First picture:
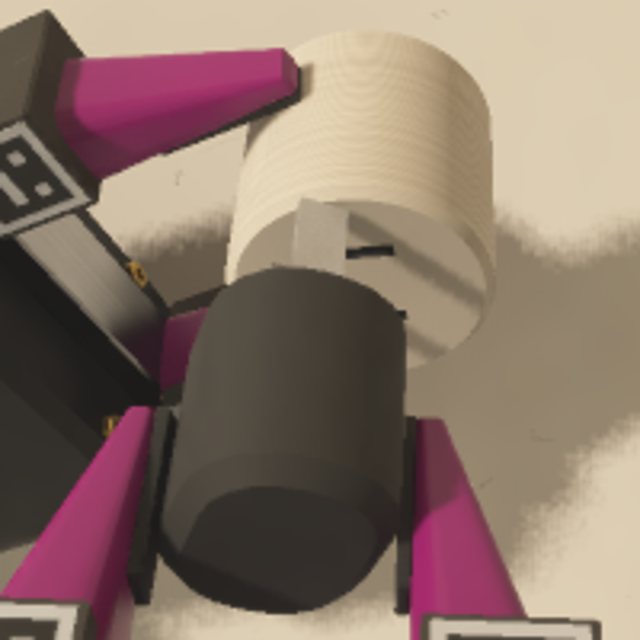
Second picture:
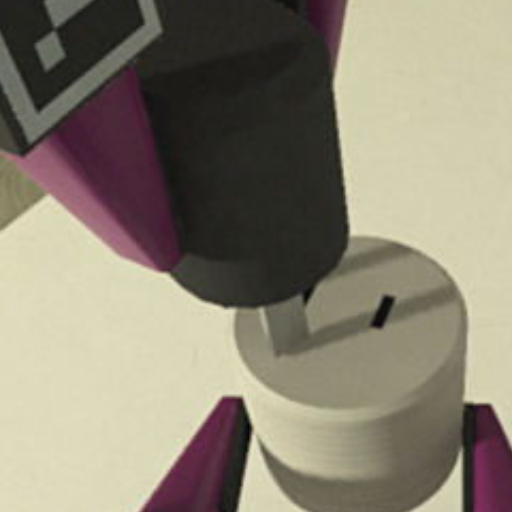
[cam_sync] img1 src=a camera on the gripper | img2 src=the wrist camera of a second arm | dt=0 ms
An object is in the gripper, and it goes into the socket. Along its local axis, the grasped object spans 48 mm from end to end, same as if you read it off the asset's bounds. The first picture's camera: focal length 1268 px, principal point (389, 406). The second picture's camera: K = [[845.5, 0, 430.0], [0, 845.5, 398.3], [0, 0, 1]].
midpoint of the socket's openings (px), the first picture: (375, 285)
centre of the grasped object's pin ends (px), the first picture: (307, 238)
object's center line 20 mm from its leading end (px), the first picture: (295, 355)
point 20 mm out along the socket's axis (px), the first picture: (369, 400)
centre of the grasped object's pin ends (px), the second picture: (264, 321)
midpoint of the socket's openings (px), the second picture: (344, 302)
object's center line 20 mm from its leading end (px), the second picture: (239, 224)
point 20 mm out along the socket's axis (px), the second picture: (331, 204)
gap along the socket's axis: 0.4 mm
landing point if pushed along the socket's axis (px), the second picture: (265, 323)
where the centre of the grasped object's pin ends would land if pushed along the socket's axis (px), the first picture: (307, 236)
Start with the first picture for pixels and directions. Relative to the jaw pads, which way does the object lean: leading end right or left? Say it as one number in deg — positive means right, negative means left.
0
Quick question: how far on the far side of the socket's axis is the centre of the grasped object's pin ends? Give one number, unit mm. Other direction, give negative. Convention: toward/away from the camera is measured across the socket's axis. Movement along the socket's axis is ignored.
-8.0
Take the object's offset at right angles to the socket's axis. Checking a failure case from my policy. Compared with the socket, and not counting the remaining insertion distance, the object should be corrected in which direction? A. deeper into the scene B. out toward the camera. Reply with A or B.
A
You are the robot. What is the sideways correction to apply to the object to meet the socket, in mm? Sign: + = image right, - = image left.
+9.5 mm
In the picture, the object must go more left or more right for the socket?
More right
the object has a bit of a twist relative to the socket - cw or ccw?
cw
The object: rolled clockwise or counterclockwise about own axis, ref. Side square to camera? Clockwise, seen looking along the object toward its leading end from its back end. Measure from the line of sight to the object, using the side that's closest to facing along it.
clockwise
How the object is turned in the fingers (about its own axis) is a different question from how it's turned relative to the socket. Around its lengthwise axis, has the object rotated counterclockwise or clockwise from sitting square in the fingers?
clockwise
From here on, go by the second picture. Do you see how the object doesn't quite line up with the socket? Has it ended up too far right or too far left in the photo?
It's ended up too far left.
